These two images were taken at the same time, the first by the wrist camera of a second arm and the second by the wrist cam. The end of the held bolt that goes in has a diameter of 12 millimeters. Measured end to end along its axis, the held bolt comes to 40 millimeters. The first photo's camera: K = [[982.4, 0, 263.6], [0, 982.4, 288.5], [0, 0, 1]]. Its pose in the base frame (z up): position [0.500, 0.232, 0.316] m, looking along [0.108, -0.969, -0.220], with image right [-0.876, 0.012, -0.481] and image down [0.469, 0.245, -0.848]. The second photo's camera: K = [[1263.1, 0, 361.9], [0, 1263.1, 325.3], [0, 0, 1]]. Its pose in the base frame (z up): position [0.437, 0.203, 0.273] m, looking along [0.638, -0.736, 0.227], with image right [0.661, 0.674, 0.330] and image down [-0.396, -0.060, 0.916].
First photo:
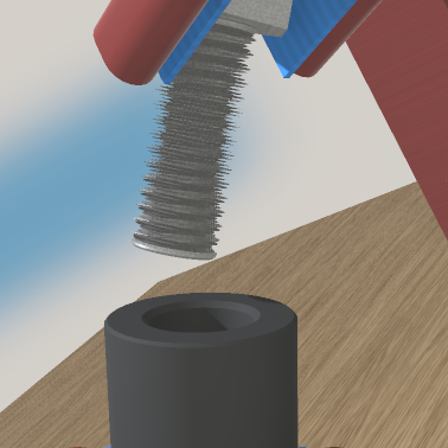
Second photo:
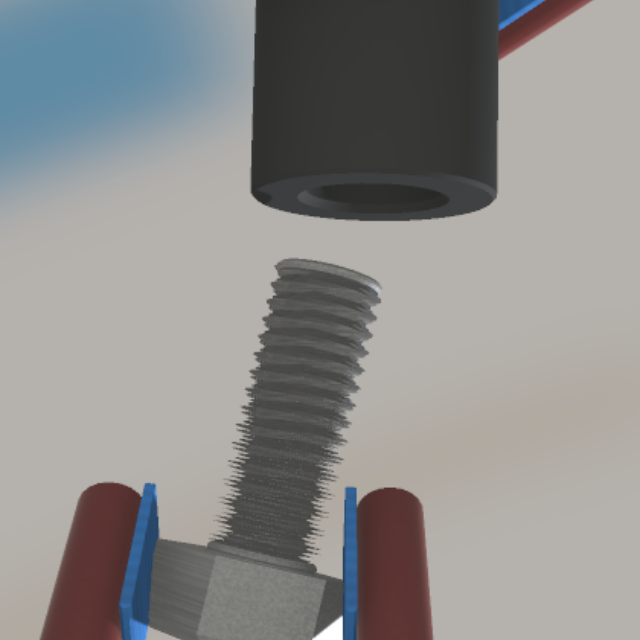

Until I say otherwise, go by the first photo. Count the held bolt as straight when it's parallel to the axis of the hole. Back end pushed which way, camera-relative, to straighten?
Toward the camera.

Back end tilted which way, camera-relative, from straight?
Away from the camera.

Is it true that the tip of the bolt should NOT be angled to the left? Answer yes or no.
yes

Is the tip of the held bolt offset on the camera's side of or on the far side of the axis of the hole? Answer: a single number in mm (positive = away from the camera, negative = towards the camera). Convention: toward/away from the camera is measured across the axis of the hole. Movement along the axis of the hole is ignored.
11.3

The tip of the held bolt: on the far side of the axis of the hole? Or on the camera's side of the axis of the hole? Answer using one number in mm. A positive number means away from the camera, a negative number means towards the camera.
11.3
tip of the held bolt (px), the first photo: (173,251)
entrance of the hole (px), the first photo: (201,315)
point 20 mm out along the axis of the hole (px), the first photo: (196,155)
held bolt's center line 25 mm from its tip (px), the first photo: (205,64)
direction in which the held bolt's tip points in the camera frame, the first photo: [-0.18, 0.97, 0.15]
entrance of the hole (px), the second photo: (373,199)
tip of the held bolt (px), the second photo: (330,274)
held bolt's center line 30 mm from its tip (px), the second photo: (262,553)
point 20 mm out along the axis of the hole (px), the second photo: (369,403)
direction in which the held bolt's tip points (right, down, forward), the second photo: [0.23, -0.96, 0.16]
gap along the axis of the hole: 6.0 mm
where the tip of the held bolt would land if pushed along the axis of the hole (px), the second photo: (331,218)
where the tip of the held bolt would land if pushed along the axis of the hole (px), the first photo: (174,294)

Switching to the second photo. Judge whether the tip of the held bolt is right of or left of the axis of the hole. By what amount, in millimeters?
left, 4.2 mm
